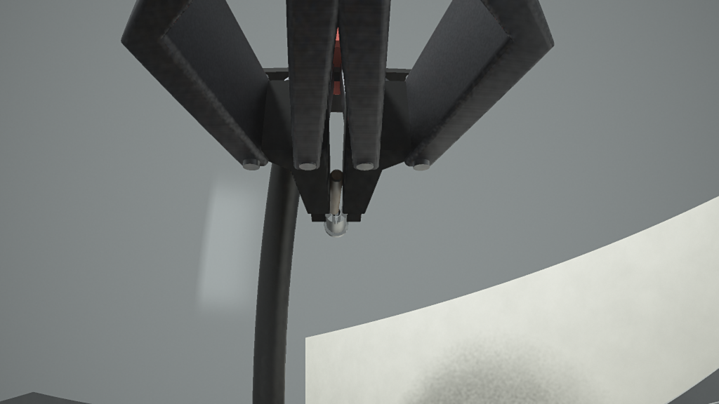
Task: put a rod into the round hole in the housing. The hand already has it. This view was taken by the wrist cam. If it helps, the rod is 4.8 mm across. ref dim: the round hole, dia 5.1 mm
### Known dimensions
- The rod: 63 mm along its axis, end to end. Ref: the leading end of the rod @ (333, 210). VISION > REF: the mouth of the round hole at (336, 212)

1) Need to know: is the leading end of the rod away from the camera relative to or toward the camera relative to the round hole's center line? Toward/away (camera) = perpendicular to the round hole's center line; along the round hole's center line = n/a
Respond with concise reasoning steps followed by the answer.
Tip at (333, 210), round hole at (336, 212)
Gap along the axis ≈ 24.4 mm
Pushed straight in, it lands at (334, 222)
Its miss has a component of 10.4 px toward the camera
Scale that way ≈ 1.68 px/mm
Offset = 10.4 / 1.68 = 6.2 mm
Answer: Toward

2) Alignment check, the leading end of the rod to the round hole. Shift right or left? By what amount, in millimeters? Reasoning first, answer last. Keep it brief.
Tip at (333, 210), round hole at (336, 212)
Gap along the axis ≈ 24.4 mm
Pushed straight in, it lands at (334, 222)
Its miss has a component of 2.1 px left
Scale that way ≈ 1.74 px/mm
Offset = 2.1 / 1.74 = 1.2 mm
Answer: Right, 1.2 mm

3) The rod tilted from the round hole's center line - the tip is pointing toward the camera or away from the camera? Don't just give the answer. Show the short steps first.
Tip at (333, 210)
50 mm back along its center line: (336, 184)
If it were straight, that would be at (333, 174)
The difference has a component of 10.7 px toward the camera
At about 2.38 px/mm, that's 10.7 / 2.38 = 4.5 mm
Its tail end leans asin(4.5 / 50) = 5° that way, so its tip points away from the camera
Answer: Away

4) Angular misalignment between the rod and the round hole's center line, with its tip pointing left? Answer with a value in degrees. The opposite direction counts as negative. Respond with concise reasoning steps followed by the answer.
Tip at (333, 210)
50 mm back along its center line: (336, 184)
If it were straight, that would be at (333, 174)
The difference has a component of 2.7 px right
At about 2.55 px/mm, that's 2.7 / 2.55 = 1.1 mm
Its tail end leans asin(1.1 / 50) = 1° that way, so its tip points left
Answer: 1

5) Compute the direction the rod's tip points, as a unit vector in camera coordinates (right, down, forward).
[-0.08, 0.22, 0.97]

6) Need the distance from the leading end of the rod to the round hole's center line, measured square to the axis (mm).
6.3 mm
